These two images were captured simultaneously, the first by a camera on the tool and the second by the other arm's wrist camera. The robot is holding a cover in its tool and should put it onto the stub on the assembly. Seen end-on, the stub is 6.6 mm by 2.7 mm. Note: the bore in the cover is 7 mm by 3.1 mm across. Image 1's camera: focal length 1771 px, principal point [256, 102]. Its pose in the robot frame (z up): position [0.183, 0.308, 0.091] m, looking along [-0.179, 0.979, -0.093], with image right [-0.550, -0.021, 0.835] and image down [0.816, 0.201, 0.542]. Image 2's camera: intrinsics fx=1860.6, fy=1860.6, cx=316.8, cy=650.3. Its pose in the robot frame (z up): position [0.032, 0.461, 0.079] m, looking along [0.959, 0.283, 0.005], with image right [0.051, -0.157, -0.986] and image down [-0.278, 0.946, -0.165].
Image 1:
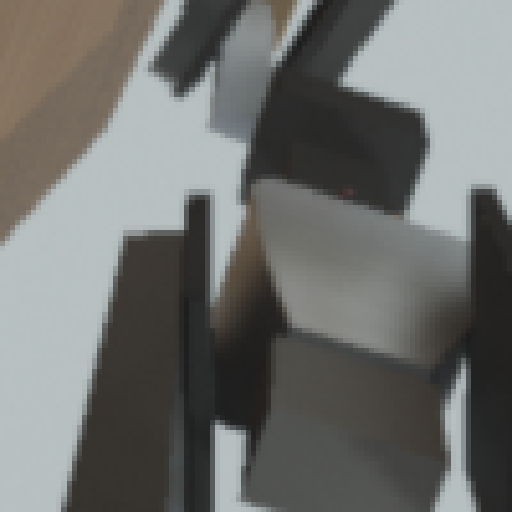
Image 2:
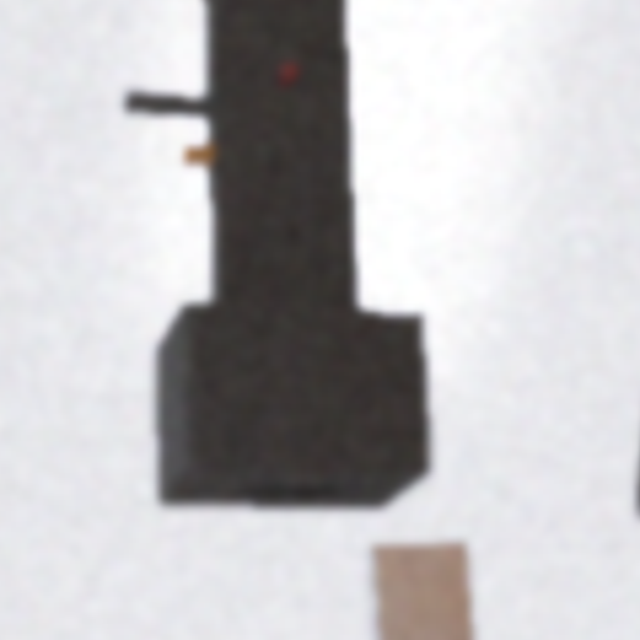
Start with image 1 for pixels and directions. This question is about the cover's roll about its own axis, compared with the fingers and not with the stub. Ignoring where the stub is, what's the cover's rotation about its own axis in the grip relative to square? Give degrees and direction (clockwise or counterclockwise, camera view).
18° clockwise

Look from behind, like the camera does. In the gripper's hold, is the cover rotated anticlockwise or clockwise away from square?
It's rotated clockwise by 18 degrees.

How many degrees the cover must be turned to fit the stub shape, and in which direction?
5° clockwise

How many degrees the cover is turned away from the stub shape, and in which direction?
5° counterclockwise

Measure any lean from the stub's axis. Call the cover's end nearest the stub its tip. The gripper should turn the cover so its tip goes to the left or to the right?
So the tip goes to the left.

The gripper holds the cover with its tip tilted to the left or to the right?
The tip is tilted to the right.

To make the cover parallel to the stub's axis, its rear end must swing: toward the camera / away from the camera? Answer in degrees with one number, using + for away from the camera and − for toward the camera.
1

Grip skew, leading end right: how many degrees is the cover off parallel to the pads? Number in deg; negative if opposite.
3

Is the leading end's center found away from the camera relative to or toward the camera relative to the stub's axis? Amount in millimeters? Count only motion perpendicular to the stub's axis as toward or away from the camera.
away, 0.9 mm

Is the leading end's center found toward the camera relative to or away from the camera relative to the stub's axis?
away
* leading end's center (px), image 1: [332, 142]
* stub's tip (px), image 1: [241, 129]
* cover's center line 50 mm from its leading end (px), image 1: [339, 323]
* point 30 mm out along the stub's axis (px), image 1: [238, 224]
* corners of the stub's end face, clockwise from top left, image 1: [217, 106], [276, 129], [266, 153], [207, 129]
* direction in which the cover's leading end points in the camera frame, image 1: [0.03, -0.25, 0.97]
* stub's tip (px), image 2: [415, 546]
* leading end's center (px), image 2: [291, 492]
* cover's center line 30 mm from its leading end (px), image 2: [277, 49]
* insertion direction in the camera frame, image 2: [0.07, 0.99, -0.12]
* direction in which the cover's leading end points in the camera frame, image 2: [0.03, 0.99, -0.12]
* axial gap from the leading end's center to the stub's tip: 3.3 mm
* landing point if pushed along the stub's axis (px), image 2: [294, 542]
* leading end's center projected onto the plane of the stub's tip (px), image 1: [331, 133]

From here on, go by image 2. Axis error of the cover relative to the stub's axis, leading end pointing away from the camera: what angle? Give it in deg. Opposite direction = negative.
0
